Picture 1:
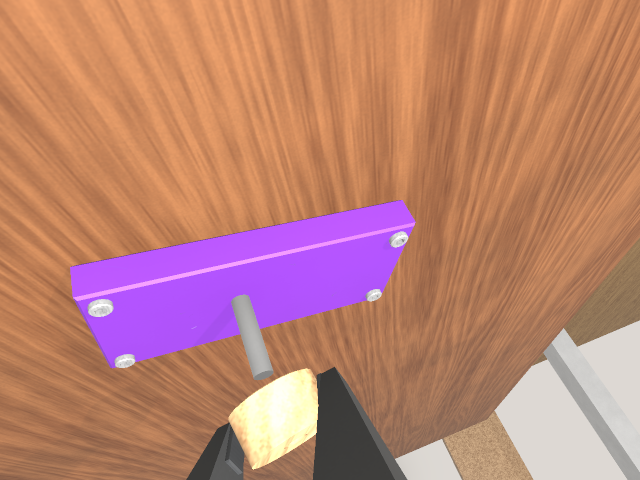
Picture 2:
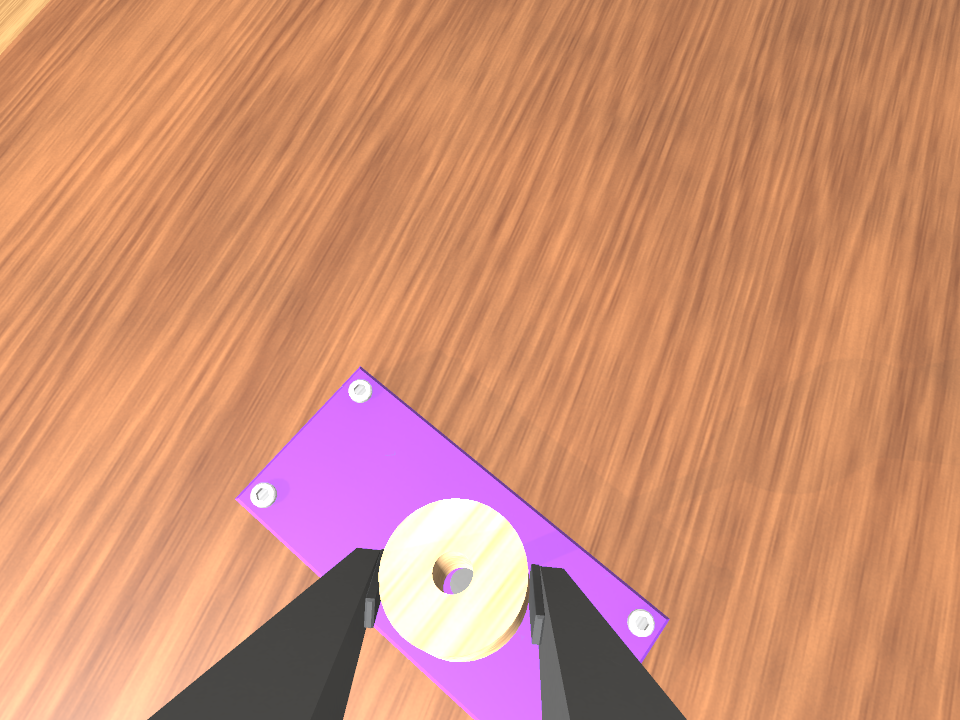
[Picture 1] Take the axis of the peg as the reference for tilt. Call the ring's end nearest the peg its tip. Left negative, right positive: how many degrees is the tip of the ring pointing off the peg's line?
-10.9°

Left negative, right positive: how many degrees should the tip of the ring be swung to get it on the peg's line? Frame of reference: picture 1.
10.9°

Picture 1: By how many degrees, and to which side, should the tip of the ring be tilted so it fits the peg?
10.9° to the right

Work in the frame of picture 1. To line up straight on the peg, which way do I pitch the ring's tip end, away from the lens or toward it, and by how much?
Away from the lens, 4.9°

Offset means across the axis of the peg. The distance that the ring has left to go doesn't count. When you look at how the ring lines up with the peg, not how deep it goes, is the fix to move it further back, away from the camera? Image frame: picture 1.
Yes

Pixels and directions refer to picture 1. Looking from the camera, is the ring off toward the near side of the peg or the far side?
Near side
